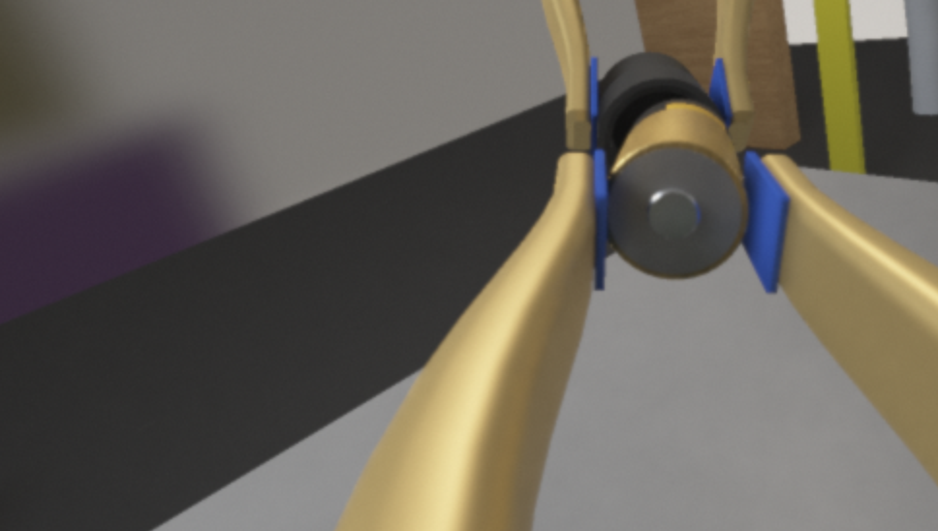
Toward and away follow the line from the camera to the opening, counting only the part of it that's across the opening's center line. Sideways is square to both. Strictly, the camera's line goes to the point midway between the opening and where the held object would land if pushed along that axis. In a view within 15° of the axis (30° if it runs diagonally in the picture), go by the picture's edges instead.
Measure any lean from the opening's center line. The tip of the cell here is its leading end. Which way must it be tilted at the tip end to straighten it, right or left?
left

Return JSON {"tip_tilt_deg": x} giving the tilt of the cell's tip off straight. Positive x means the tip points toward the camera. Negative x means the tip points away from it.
{"tip_tilt_deg": -7.7}

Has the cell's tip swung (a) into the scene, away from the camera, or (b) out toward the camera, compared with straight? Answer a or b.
a

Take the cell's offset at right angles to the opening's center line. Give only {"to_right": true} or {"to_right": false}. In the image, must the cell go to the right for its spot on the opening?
{"to_right": false}
